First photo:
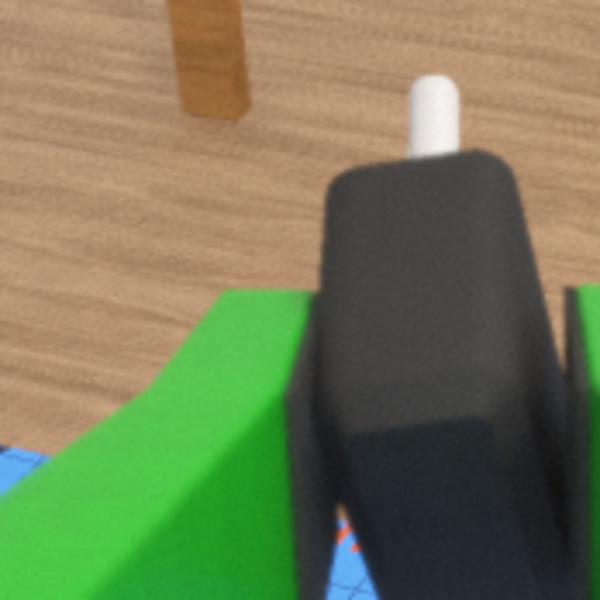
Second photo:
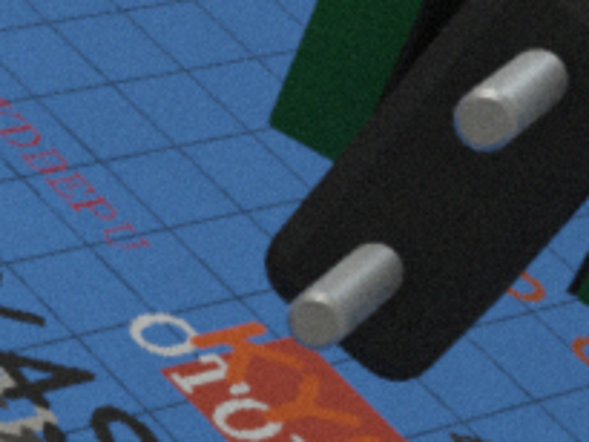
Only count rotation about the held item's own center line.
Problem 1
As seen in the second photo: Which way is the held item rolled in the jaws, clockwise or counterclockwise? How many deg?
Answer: clockwise, 10.3 degrees
